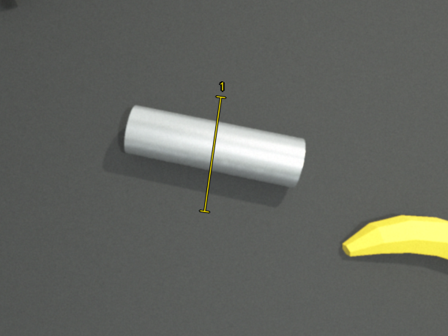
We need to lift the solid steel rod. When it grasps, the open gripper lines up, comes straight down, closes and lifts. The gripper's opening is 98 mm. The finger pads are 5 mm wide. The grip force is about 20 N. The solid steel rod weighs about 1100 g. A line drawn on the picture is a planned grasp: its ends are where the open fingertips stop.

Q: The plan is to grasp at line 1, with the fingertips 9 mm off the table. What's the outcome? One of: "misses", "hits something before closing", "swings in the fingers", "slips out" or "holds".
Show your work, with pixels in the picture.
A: Open fingertips: (204, 211) and (220, 97)
Way in: clear.
The fingers overlap it by 28 mm from their tips.
Width at the pads: 37 mm
Once gripped, the pads press on it head-on.
Weight: about 1100 g
Center of mass: (213, 146), 1 mm horizontally from the middle of where it's gripped
The pads can hold that.
Answer: holds
